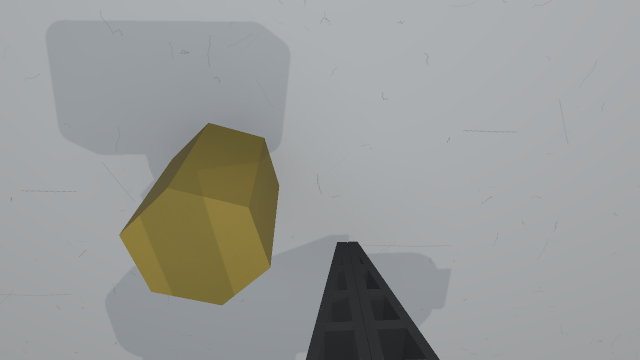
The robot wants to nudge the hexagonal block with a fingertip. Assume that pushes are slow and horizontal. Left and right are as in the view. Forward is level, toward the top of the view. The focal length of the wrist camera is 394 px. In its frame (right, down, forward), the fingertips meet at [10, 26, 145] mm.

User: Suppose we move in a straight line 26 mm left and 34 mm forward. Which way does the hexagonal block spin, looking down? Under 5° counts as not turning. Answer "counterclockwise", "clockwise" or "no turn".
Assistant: counterclockwise
